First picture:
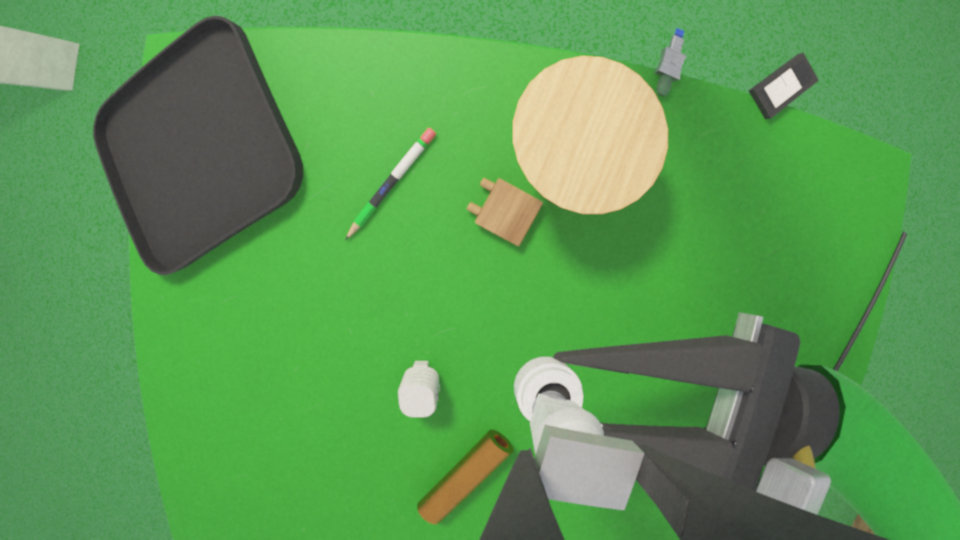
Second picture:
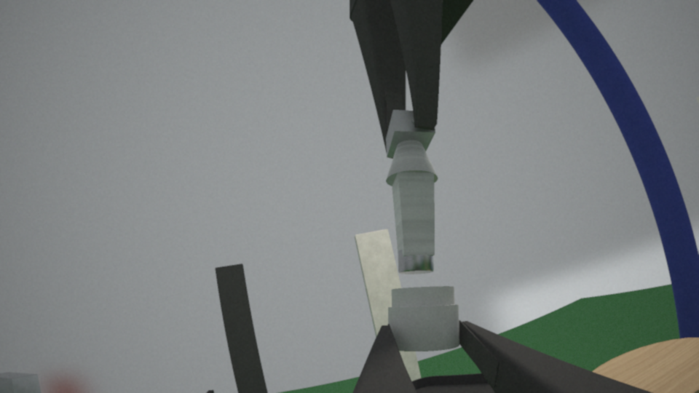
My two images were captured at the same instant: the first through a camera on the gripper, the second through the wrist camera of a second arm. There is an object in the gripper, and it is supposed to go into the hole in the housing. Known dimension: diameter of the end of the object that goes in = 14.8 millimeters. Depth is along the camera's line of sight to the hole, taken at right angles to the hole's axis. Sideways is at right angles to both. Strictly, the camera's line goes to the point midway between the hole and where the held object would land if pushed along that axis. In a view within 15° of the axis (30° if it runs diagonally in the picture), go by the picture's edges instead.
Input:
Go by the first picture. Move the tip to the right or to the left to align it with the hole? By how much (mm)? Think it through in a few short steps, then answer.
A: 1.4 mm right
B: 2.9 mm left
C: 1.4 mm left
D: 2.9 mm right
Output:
Tip at (549, 408), hole at (553, 399)
Gap along the axis ≈ 6.8 mm
Pushed straight in, it lands at (547, 403)
Its miss has a component of 7.0 px to the left
Scale that way ≈ 2.4 px/mm
Offset = 7.0 / 2.4 = 2.9 mm
Final answer: D
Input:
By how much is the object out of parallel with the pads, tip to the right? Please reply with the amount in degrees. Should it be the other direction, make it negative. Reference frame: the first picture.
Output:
0
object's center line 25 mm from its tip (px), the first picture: (560, 427)
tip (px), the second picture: (416, 272)
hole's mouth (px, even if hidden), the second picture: (422, 288)
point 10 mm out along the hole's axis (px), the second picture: (422, 264)
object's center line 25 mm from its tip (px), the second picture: (413, 214)
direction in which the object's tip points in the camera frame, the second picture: [0.00, 0.95, -0.31]
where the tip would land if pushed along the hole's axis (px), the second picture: (416, 289)
